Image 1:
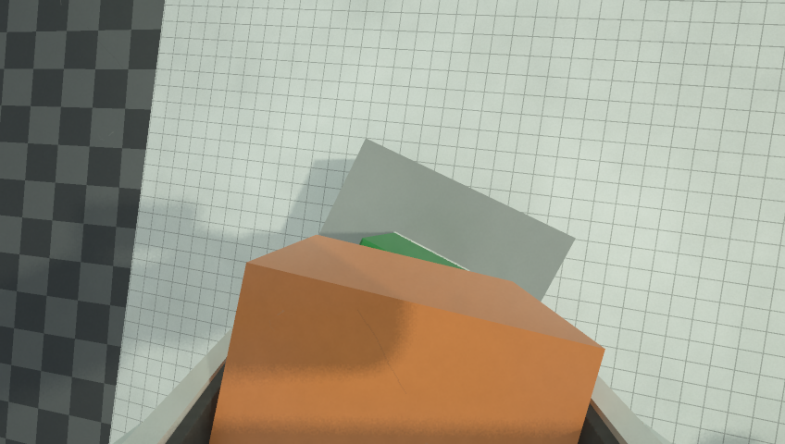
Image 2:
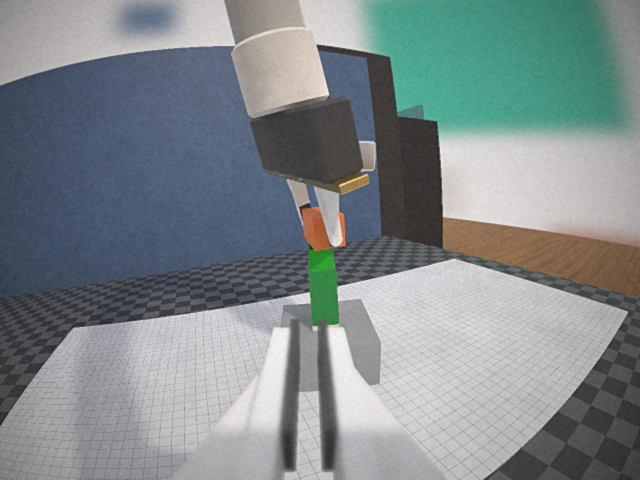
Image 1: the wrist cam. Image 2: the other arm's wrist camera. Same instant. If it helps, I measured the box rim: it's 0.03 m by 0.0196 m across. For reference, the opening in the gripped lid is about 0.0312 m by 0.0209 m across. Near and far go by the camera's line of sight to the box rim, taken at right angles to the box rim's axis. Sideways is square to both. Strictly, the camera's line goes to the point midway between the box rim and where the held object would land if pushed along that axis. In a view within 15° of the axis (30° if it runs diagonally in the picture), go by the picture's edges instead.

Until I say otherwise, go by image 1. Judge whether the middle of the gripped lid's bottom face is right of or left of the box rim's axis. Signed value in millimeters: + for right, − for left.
+1
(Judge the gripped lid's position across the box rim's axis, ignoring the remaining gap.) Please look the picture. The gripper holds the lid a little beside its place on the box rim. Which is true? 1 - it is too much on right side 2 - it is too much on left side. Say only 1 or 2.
1
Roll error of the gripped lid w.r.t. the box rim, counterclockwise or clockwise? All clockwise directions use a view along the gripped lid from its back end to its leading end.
counterclockwise
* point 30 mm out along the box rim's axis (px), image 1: [334, 438]
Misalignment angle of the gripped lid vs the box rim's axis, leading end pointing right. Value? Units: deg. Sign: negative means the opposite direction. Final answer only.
-9
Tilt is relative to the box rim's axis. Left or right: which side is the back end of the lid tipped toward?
Right
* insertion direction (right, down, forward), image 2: [0.08, 0.98, 0.19]
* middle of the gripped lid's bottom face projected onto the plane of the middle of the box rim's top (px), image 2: [324, 245]
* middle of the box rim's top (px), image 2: [319, 245]
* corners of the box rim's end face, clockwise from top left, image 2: [308, 242], [329, 240], [332, 248], [308, 250]
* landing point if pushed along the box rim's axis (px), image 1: [400, 319]
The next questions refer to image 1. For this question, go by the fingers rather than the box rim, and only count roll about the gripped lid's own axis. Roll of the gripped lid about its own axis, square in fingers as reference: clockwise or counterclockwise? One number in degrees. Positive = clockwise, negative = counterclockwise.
+13
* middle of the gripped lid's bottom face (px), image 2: [323, 241]
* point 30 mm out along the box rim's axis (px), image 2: [317, 210]
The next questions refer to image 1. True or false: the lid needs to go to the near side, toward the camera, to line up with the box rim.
False
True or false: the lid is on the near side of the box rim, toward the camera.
True
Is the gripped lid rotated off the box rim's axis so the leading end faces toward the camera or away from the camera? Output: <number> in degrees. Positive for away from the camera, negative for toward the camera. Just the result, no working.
0
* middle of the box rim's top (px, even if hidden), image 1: [388, 334]
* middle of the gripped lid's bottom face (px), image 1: [397, 324]
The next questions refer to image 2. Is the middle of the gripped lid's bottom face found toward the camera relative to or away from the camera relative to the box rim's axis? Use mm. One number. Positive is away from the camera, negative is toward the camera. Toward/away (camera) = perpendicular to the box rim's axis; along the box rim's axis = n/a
-1
